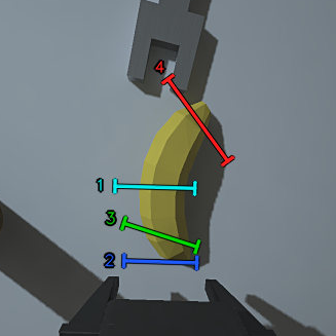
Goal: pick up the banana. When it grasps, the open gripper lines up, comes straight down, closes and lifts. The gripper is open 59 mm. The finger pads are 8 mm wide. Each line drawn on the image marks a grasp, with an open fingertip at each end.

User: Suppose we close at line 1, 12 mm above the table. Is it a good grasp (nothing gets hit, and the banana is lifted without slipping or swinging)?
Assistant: Yes.
